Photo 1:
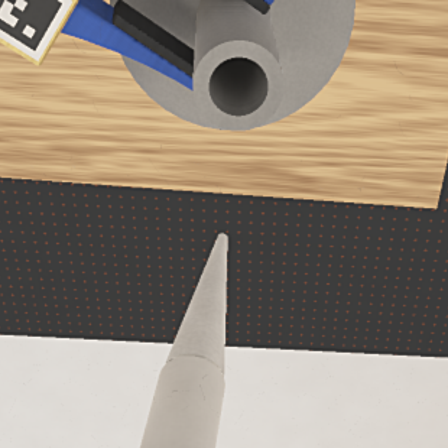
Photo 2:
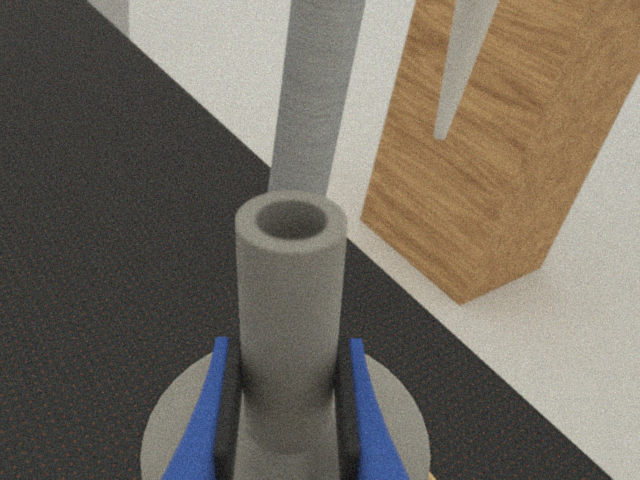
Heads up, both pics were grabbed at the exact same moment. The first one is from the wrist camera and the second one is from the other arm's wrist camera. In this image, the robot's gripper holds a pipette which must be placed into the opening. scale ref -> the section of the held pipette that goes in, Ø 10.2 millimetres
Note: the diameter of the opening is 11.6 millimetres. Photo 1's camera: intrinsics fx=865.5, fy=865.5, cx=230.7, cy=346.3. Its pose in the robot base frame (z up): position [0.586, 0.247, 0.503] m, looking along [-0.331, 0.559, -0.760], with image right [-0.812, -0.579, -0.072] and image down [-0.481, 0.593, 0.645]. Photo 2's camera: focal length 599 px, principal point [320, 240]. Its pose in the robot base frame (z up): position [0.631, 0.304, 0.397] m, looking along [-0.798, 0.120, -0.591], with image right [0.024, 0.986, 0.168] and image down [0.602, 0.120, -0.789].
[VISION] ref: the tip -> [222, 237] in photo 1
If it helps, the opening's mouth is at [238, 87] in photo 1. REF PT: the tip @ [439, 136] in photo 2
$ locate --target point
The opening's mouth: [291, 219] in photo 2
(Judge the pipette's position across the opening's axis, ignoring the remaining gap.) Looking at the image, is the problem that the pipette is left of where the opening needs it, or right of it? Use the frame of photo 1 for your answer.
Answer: It's left of it.
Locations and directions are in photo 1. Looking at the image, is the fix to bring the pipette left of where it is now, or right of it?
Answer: The fix is to bring it right.
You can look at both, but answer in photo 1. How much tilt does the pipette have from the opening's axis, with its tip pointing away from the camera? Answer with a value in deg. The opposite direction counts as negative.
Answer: 0
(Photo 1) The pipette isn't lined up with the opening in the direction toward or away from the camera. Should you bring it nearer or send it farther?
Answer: Nearer
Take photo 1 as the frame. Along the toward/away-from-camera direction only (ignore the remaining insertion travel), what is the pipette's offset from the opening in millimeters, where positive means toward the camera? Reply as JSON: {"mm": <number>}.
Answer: {"mm": -28.3}
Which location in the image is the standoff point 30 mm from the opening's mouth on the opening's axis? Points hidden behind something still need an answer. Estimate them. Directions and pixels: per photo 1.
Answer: [243, 147]
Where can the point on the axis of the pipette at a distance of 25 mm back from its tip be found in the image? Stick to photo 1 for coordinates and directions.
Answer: [208, 302]
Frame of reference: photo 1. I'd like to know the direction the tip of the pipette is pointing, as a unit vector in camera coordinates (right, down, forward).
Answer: [0.09, -0.57, 0.81]
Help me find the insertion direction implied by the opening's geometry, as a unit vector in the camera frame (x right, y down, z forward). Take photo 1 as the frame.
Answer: [-0.02, -0.58, 0.82]
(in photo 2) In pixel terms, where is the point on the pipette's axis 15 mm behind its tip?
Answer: [462, 52]
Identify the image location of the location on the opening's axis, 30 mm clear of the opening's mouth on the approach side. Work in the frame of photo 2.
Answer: [295, 27]
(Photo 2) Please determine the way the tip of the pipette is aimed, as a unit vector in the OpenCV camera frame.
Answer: [-0.11, 0.75, 0.65]
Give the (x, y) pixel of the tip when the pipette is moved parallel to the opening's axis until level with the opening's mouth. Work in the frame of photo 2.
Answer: [431, 179]
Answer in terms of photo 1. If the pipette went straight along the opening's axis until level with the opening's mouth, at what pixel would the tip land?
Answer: [222, 218]
